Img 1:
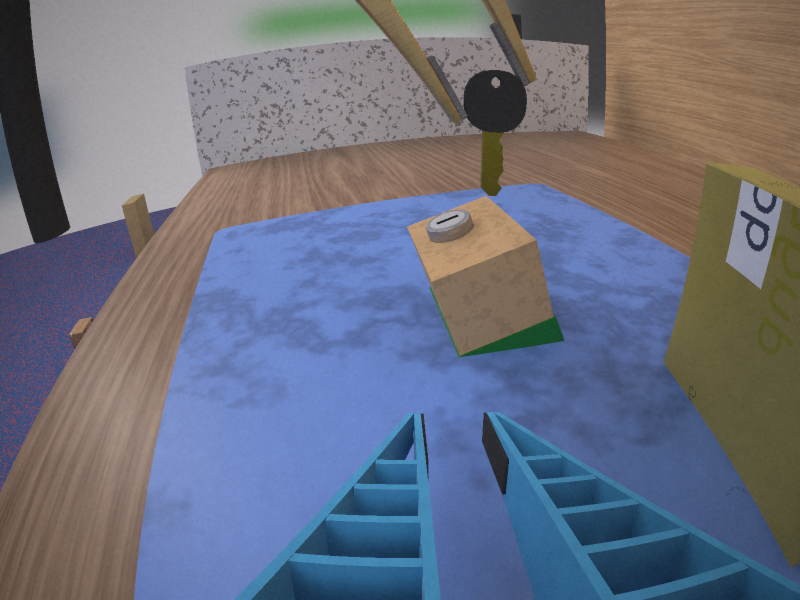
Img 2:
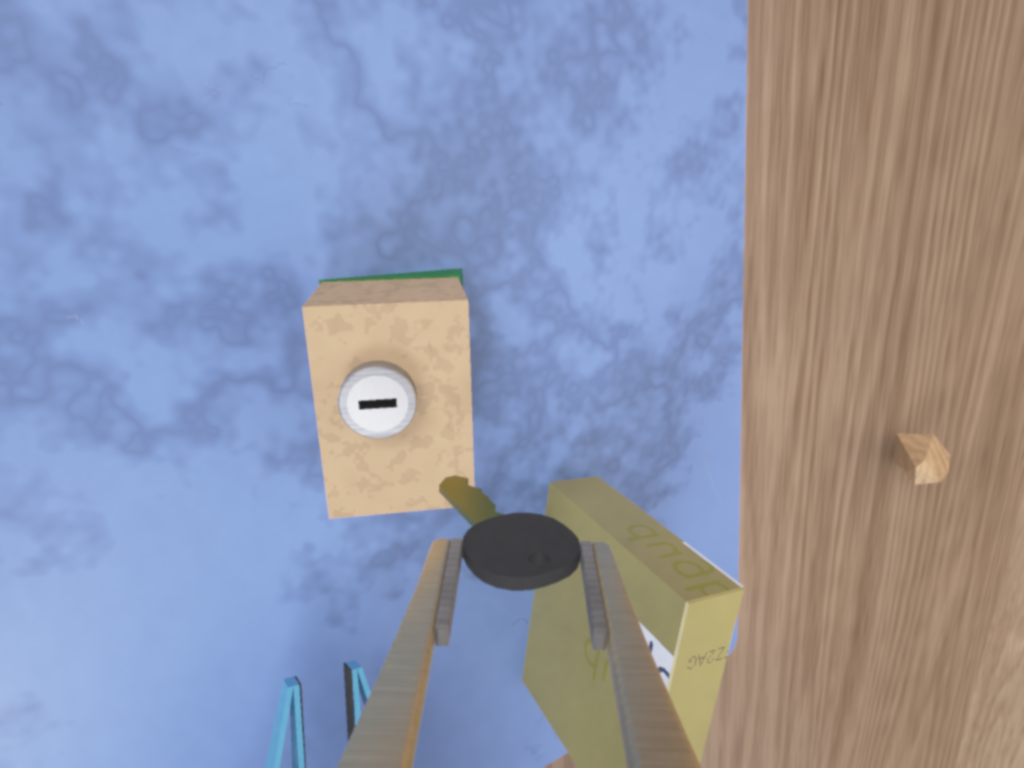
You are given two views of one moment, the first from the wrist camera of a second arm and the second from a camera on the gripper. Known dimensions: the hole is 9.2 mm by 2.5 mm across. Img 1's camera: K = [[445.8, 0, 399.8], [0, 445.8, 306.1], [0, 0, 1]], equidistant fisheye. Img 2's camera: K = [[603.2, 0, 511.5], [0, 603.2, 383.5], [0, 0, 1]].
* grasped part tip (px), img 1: (491, 195)
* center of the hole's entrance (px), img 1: (447, 219)
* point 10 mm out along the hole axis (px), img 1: (439, 197)
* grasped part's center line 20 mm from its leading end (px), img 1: (494, 140)
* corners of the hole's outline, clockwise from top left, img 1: (436, 222), (457, 214), (458, 216), (437, 224)
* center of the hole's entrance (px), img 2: (377, 403)
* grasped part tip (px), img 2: (450, 479)
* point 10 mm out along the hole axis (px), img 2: (375, 419)
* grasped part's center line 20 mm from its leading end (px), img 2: (488, 516)
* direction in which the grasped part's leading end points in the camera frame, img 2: [-0.49, -0.26, 0.83]
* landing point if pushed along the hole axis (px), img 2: (448, 462)
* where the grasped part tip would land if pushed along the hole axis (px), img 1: (498, 218)

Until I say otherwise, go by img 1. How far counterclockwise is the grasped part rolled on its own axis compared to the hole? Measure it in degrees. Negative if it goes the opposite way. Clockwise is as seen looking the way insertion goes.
-1

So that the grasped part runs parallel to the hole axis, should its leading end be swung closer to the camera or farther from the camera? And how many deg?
5 deg farther

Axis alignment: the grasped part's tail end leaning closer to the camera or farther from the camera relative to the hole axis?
farther

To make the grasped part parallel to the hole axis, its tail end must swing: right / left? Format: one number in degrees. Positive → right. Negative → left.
-20

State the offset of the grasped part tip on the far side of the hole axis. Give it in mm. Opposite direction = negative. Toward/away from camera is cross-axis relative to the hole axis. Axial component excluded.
-14.2

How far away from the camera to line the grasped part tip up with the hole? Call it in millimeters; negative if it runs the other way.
14.2

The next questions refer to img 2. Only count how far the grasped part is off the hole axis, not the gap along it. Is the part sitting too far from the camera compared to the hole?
Yes
